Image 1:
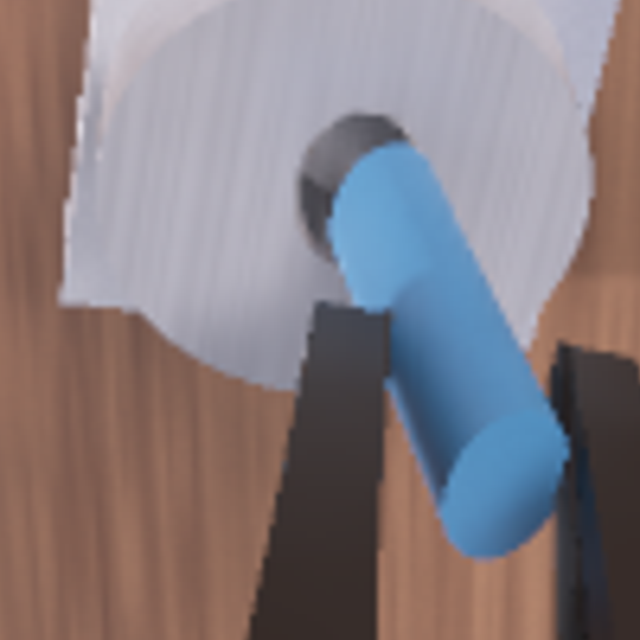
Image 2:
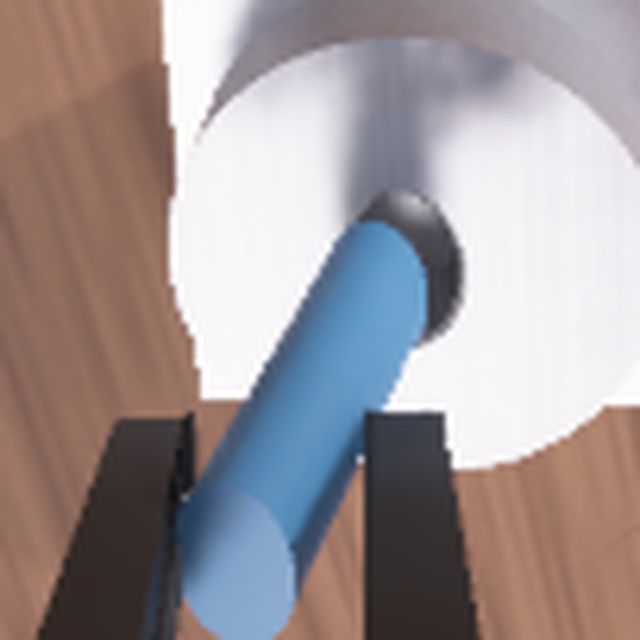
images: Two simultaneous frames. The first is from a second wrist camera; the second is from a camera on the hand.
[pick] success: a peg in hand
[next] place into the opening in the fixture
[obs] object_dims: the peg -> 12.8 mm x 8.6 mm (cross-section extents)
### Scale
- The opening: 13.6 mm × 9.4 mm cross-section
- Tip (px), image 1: (383, 212)
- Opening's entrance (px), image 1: (359, 189)
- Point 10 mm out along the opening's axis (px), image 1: (366, 258)
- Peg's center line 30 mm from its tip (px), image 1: (489, 450)
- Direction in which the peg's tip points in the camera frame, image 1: [-0.29, -0.51, 0.81]
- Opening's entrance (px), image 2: (402, 271)
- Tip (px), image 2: (376, 290)
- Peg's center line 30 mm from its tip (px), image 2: (252, 529)
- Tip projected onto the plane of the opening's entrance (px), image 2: (379, 271)
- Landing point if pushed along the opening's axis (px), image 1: (381, 192)
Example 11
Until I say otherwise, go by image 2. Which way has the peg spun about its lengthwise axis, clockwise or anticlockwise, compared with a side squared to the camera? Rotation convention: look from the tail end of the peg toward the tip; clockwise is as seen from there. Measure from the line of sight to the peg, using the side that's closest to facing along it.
Anticlockwise
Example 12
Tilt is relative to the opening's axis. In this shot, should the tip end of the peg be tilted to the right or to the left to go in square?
It should be tilted to the left.
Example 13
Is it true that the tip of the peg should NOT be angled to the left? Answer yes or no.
no
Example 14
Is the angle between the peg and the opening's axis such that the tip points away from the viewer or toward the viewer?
Toward
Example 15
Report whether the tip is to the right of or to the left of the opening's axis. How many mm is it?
Left, 1.8 mm
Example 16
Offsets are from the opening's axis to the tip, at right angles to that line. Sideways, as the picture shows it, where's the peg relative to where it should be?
Too far left
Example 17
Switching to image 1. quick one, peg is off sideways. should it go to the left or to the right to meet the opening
to the left
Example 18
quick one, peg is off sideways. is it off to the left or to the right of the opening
to the right
